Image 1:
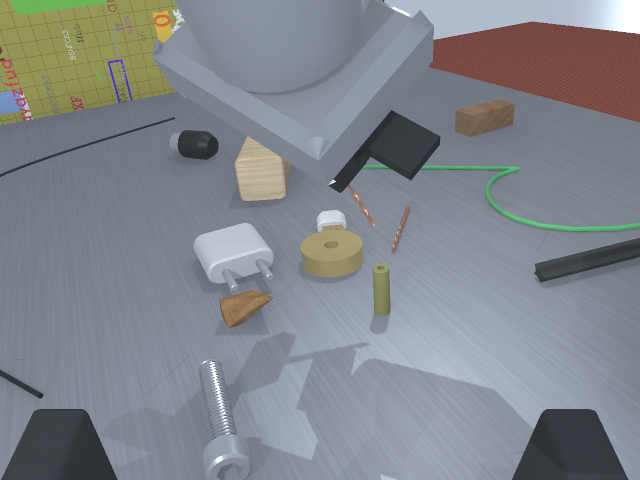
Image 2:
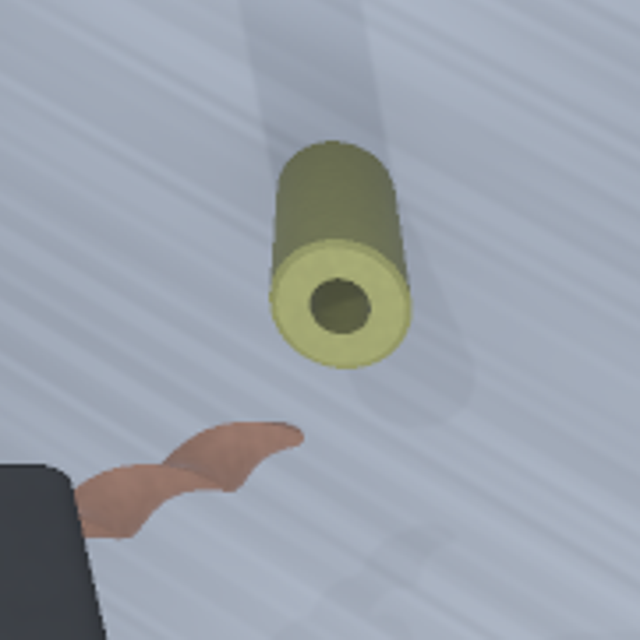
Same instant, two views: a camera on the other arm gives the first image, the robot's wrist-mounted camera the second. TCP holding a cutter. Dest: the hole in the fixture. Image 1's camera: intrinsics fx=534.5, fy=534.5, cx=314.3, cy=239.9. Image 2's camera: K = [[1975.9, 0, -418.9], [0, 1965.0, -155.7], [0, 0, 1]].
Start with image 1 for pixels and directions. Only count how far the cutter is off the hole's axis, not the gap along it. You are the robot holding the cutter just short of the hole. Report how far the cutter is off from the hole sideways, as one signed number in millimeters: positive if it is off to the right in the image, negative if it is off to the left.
-2 mm
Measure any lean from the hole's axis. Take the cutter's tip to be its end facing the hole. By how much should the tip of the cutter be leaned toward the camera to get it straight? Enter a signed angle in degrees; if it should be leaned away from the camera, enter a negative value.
-19°
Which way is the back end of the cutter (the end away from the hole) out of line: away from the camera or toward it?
Away from the camera
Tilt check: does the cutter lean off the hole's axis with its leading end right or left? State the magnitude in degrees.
29 deg right
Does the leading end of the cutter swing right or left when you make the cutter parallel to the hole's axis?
Left
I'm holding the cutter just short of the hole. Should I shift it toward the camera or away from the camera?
I should shift it toward the camera.
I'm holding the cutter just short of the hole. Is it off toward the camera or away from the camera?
It's off away from the camera.
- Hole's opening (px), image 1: (380, 267)
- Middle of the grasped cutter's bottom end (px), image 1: (373, 225)
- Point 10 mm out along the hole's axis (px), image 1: (380, 249)
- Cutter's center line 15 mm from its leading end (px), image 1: (355, 196)
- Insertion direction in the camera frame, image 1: [0.09, 0.87, 0.49]
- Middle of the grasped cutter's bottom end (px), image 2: (278, 435)
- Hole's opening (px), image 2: (339, 306)
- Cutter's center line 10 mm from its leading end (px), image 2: (143, 493)
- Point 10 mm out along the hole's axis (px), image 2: (342, 365)
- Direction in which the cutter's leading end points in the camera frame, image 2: [0.82, -0.09, 0.57]
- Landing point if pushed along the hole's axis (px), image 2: (284, 299)
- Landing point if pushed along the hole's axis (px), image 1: (375, 265)
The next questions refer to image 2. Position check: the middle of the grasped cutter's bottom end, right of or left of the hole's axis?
Left
